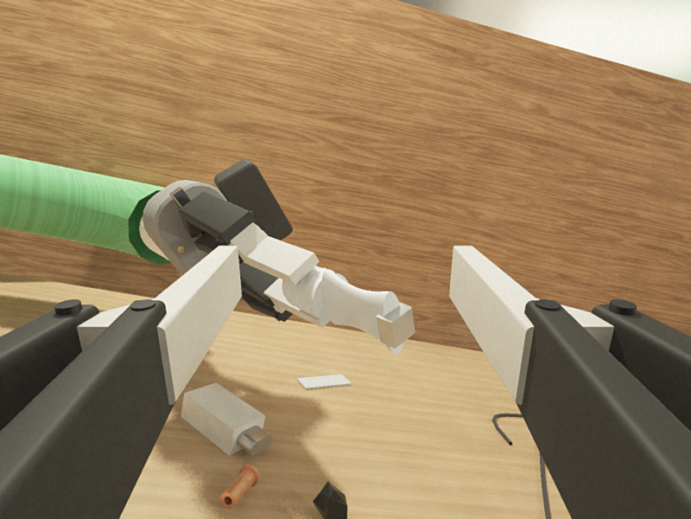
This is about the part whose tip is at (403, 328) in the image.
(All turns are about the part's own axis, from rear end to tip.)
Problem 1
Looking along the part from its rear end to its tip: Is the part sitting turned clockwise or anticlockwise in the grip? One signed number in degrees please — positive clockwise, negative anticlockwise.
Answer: -17
